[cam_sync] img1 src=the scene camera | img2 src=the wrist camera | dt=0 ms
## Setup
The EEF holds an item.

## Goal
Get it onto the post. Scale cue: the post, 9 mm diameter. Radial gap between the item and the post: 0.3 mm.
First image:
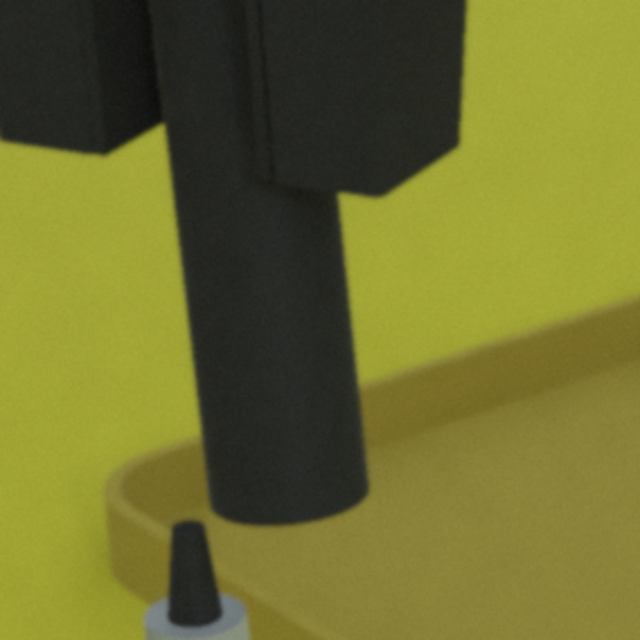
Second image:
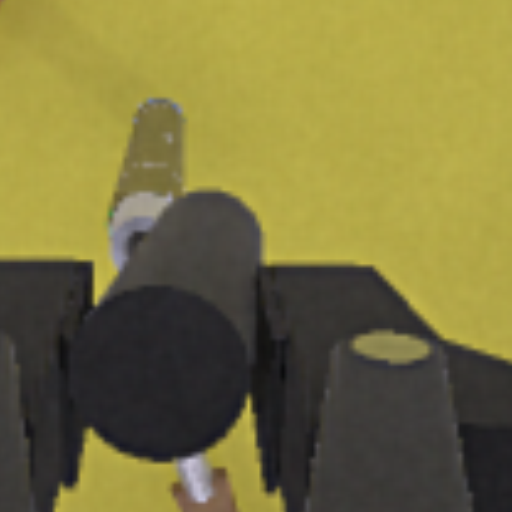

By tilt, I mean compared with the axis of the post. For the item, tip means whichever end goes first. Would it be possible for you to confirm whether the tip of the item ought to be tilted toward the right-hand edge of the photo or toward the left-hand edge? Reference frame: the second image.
It ought to be tilted toward the left-hand edge.
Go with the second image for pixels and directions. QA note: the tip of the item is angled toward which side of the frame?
Right
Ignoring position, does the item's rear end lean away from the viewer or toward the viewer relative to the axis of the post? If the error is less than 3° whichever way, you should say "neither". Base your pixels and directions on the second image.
toward
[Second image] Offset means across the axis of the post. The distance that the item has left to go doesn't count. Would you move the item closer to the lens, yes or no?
No
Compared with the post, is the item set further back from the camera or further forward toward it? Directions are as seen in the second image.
Further forward
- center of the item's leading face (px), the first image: (290, 500)
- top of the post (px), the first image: (188, 527)
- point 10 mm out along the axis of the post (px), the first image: (178, 411)
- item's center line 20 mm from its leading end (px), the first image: (262, 255)
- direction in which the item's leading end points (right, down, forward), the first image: [0.09, 0.96, 0.27]
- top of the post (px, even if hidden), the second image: (140, 265)
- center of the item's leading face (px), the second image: (207, 244)
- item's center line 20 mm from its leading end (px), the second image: (193, 283)
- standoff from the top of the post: 2.4 mm
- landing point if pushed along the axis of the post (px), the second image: (207, 239)
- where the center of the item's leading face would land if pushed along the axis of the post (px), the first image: (292, 527)
